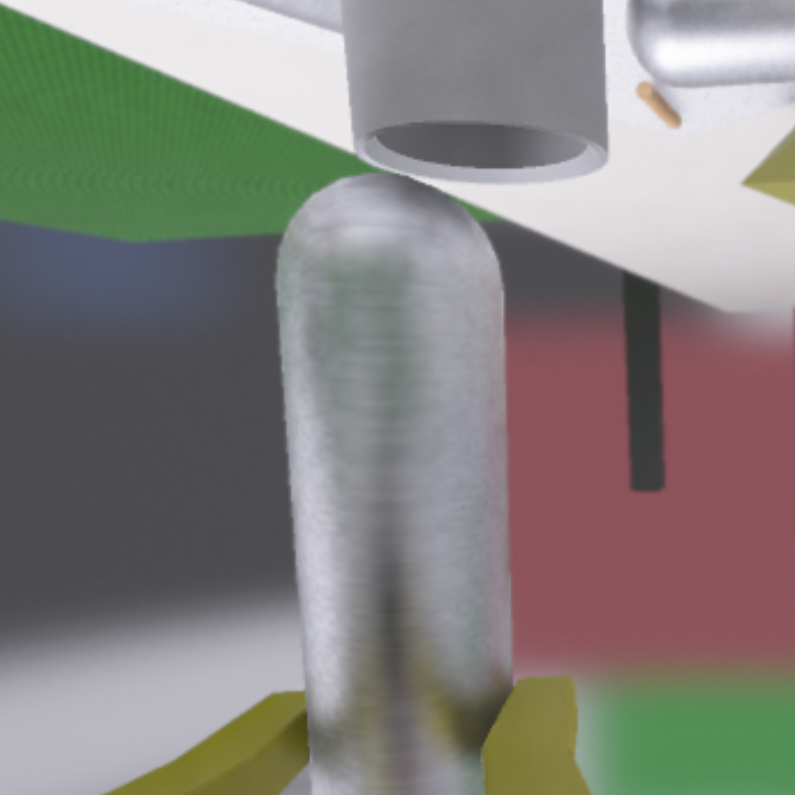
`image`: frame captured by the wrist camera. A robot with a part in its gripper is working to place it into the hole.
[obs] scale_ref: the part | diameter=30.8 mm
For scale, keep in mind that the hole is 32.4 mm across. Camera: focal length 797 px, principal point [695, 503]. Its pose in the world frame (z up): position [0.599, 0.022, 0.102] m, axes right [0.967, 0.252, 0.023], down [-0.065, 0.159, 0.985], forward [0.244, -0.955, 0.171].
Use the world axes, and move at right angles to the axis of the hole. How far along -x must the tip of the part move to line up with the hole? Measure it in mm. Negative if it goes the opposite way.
-13.7
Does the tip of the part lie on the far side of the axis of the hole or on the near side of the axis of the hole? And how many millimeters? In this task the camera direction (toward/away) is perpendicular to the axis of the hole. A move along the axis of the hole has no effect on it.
11.8 mm to the near side
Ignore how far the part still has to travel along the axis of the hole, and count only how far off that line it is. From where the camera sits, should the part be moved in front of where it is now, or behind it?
behind
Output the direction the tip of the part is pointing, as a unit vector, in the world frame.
[0.04, 0.01, -1.00]
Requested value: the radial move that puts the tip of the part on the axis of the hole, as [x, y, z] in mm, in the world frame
[13.7, -12.3, 0.0]
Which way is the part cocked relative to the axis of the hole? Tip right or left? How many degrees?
2 deg right
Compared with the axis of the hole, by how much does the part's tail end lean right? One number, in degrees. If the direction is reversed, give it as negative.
-2
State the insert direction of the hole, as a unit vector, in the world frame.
[0.00, 0.00, -1.00]
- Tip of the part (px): [389, 177]
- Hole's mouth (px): [486, 157]
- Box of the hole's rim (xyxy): [378, 127, 587, 180]
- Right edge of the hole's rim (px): [586, 162]
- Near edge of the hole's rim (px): [490, 128]
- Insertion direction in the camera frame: [-0.02, -0.99, -0.17]
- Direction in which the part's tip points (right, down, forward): [0.02, -0.99, -0.17]
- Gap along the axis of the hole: 6.3 mm
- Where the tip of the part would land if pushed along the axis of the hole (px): [385, 131]
